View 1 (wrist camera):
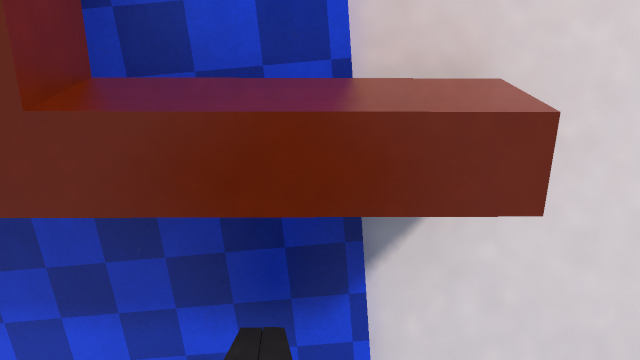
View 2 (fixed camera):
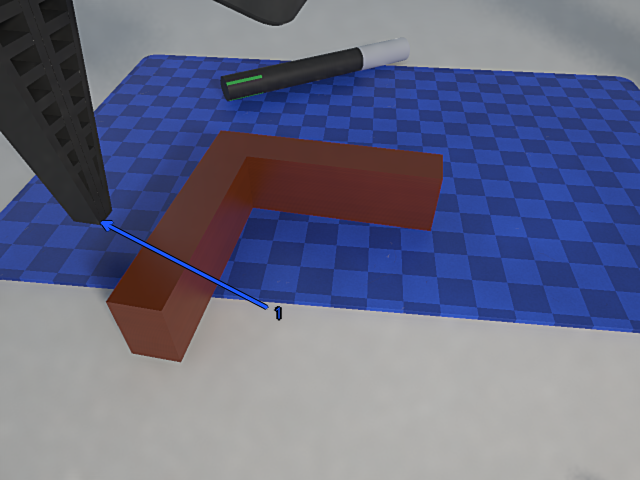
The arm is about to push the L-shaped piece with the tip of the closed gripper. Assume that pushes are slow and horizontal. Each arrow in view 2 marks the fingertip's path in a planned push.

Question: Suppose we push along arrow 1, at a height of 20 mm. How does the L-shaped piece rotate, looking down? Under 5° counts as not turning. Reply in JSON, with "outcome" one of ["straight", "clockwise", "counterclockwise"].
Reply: {"outcome": "clockwise"}
